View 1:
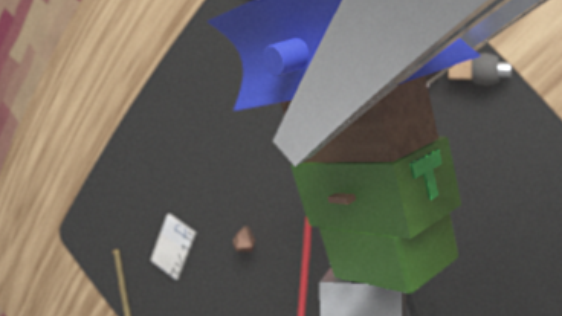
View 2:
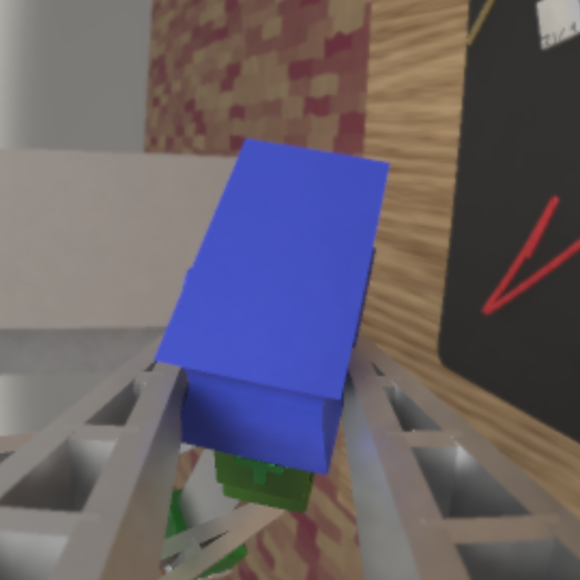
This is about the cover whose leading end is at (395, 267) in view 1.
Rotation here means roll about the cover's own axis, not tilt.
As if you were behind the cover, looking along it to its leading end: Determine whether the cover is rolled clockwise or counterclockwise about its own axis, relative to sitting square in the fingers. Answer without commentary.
Clockwise

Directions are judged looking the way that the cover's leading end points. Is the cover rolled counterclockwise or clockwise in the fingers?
Clockwise

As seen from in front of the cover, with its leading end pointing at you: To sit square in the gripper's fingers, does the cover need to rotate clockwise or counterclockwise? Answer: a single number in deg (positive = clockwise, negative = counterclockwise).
12.9

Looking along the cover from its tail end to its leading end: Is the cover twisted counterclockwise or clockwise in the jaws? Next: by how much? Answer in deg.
Clockwise, 12.9°

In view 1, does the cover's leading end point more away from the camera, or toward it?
Away
